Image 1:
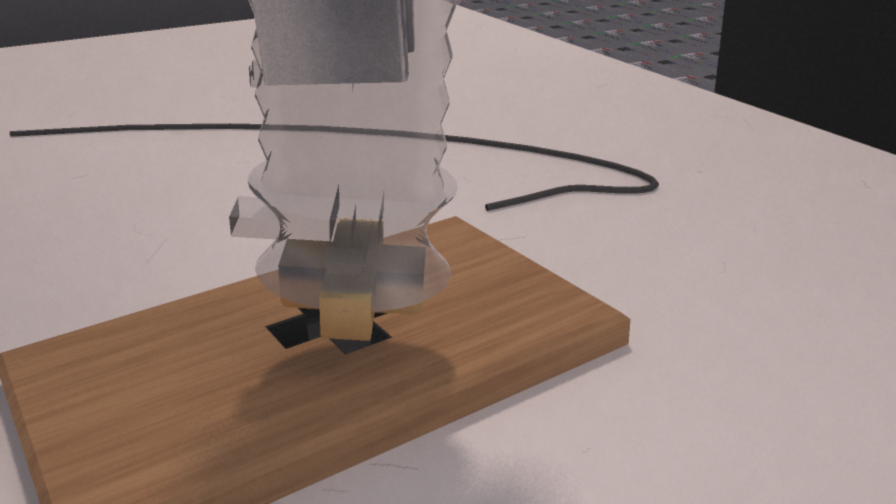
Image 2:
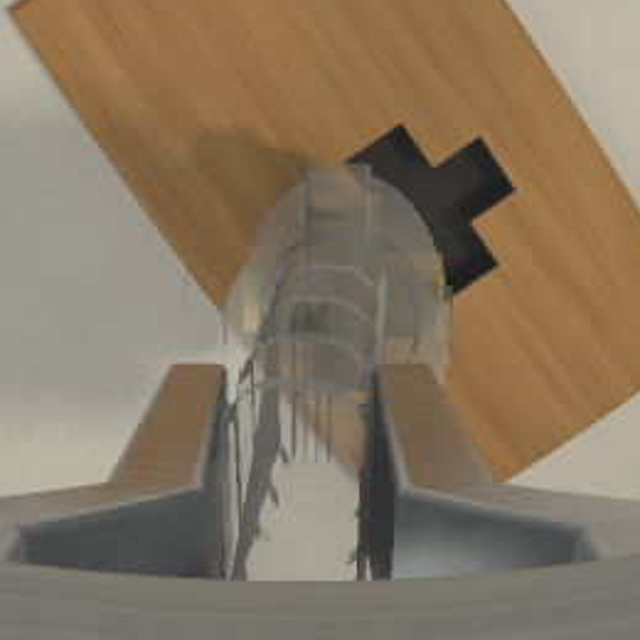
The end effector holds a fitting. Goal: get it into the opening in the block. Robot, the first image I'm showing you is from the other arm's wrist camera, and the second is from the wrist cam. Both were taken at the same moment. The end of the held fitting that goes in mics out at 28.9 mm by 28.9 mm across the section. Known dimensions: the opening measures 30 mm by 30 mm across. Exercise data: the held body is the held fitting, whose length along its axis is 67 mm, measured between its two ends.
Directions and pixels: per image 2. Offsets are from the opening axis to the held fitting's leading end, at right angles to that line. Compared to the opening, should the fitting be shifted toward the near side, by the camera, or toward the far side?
Toward the near side, 1.9 mm.
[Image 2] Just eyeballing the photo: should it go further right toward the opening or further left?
It should go further right.
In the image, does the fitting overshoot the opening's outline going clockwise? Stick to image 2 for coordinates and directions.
Yes.
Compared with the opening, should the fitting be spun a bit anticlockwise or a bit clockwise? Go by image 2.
anticlockwise
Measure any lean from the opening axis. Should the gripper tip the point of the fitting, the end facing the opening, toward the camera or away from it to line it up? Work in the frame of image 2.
Away from it
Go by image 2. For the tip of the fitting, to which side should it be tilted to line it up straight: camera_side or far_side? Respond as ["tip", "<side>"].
["tip", "far_side"]
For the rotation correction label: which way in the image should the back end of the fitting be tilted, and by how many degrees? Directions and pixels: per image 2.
Right, 9°
